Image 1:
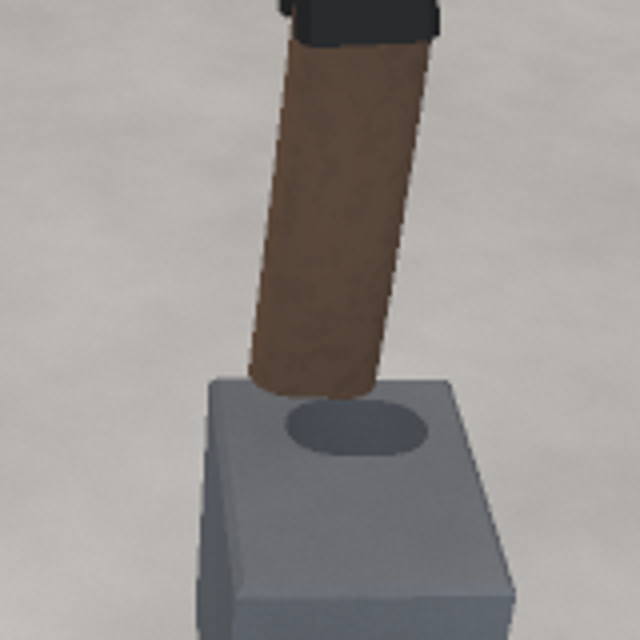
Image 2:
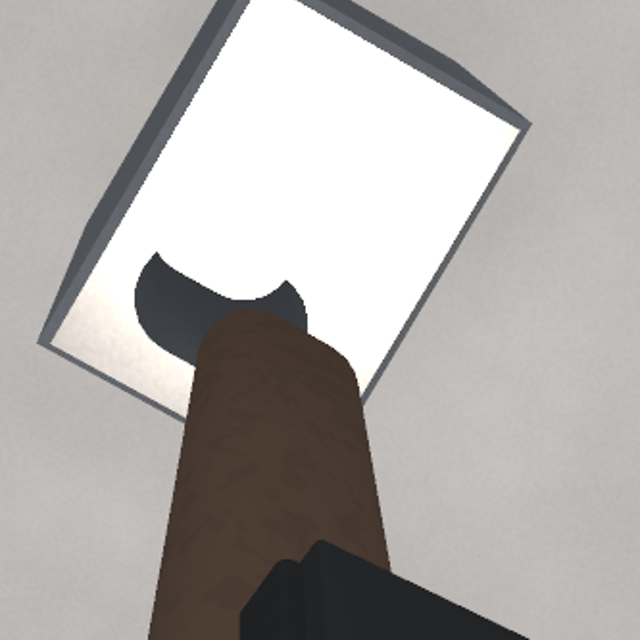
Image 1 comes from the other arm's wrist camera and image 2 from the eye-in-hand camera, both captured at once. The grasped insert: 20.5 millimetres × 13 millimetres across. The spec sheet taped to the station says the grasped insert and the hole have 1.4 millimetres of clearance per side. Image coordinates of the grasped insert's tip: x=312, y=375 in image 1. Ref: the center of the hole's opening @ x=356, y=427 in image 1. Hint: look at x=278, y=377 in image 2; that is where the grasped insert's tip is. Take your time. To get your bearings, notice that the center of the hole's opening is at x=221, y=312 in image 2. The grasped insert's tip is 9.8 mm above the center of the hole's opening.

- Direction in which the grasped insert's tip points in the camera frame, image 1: [-0.06, 0.85, 0.52]

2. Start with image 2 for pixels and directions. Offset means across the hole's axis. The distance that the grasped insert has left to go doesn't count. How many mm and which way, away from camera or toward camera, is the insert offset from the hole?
4.5 mm away from the camera.

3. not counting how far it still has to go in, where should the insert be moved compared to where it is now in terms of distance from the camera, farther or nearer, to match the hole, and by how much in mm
nearer, 4.5 mm

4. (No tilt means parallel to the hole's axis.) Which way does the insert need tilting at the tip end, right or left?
Left

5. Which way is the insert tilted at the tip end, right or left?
Right
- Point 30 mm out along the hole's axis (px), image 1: x=374, y=265
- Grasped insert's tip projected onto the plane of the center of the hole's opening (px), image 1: x=307, y=426

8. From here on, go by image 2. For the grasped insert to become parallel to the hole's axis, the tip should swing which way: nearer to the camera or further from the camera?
Nearer

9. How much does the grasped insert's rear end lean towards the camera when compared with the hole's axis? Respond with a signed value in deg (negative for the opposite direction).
2
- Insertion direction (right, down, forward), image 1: [-0.01, 0.86, 0.52]
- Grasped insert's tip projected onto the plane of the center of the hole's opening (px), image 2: x=274, y=343
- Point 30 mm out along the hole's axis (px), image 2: x=219, y=426
